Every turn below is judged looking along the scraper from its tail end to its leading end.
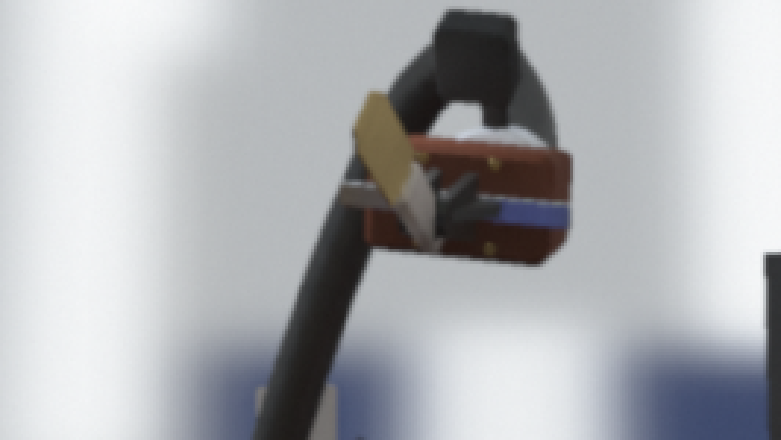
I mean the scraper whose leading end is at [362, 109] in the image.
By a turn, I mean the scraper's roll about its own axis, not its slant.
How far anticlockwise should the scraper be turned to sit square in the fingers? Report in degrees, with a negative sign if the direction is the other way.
-10.2
